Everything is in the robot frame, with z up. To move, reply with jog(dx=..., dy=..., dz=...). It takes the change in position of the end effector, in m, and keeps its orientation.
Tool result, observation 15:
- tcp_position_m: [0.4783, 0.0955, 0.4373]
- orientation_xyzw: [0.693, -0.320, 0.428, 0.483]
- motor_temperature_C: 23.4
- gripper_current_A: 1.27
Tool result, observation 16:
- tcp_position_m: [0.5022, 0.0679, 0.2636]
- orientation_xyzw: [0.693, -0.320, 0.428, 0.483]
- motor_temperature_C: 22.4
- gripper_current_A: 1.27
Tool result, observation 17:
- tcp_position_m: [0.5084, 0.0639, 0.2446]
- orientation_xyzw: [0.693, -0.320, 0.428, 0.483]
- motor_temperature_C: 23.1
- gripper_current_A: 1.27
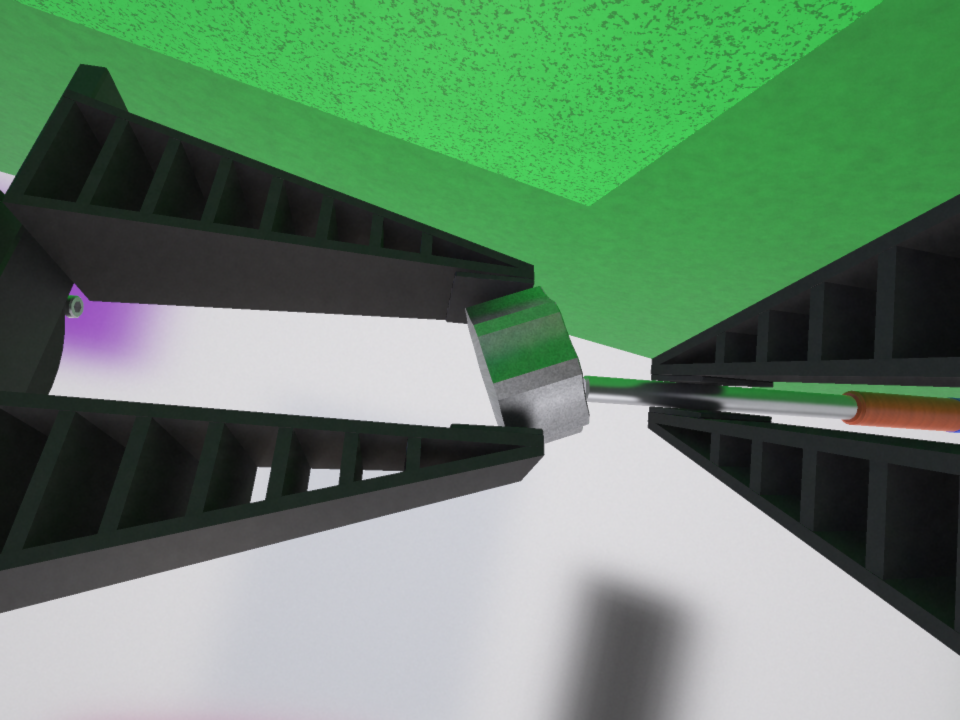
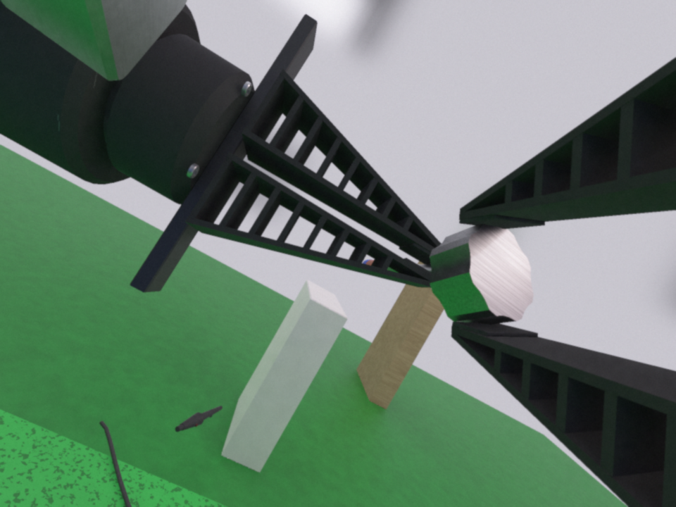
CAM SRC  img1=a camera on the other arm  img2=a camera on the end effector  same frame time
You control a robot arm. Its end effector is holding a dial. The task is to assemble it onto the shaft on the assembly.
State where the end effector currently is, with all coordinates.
[0.5084, 0.0639, 0.2446]
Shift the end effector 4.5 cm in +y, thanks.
jog(dx=0.0000, dy=0.0450, dz=0.0000)
